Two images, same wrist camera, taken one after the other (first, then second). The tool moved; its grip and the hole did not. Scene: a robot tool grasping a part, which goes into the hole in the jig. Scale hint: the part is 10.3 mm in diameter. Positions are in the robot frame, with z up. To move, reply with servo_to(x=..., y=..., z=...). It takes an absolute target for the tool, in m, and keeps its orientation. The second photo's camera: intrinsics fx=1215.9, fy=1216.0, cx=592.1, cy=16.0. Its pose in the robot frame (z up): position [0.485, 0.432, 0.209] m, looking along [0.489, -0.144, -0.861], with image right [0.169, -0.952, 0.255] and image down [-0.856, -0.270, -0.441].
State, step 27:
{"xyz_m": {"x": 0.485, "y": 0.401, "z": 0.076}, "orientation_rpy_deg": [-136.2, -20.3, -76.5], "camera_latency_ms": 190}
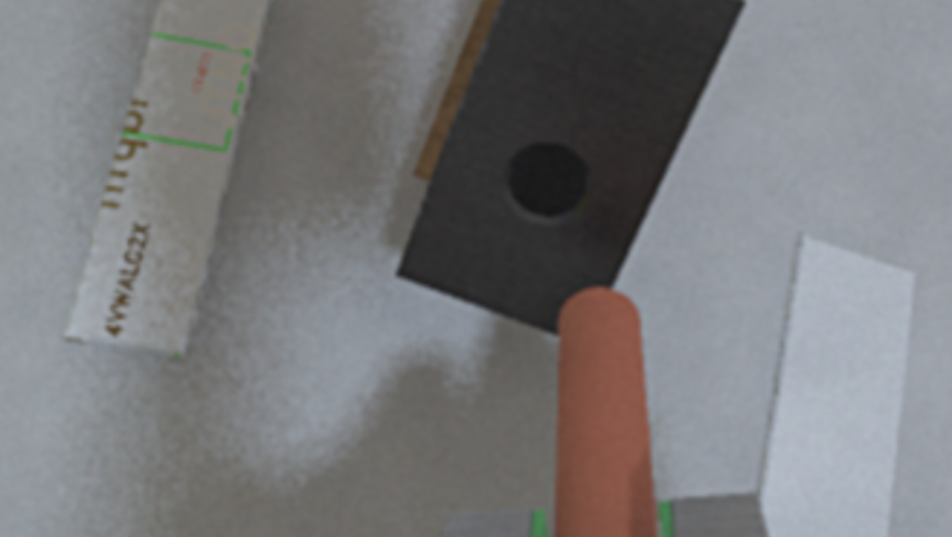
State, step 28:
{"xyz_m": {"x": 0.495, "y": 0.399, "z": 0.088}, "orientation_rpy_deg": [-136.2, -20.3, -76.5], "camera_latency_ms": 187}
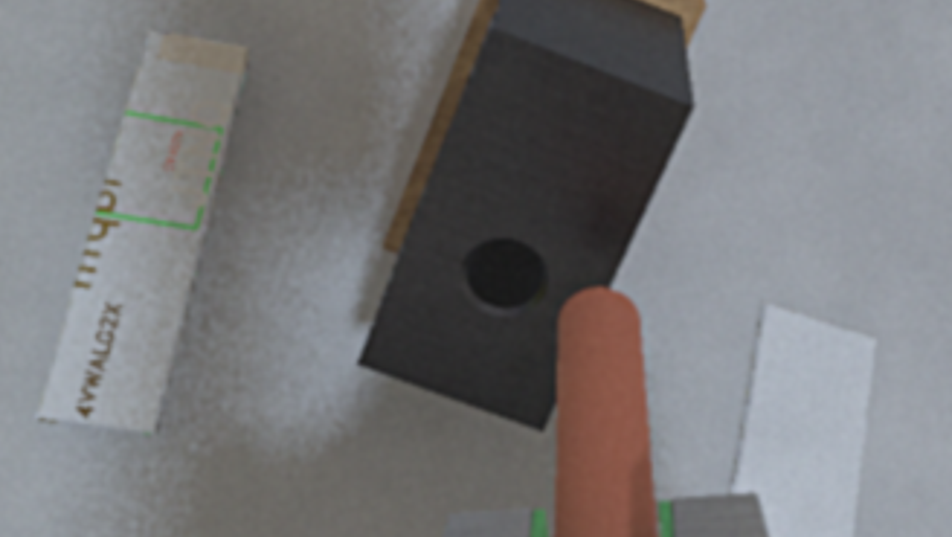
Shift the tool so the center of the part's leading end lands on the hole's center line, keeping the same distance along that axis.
servo_to(x=0.492, y=0.411, z=0.084)

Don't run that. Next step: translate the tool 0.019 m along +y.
servo_to(x=0.495, y=0.418, z=0.088)
